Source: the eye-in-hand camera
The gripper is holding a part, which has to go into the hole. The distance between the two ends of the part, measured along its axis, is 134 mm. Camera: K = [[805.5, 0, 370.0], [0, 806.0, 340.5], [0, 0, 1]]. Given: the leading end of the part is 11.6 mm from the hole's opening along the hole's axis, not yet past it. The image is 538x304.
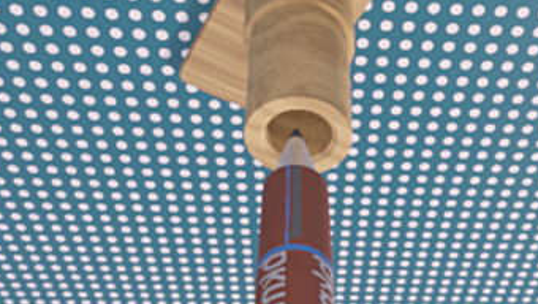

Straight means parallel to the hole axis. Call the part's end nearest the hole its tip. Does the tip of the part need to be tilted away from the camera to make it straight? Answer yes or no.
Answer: no
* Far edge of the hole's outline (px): (298, 162)
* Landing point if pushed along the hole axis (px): (296, 101)
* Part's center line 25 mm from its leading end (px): (295, 177)
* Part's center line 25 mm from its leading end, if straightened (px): (295, 200)
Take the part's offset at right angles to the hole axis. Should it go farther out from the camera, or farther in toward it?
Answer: Farther out from the camera, 14.7 mm.
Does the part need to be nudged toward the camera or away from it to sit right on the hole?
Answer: Away from it
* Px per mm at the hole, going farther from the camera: 2.4
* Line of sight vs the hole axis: 45 deg
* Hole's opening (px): (298, 138)
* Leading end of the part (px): (296, 130)
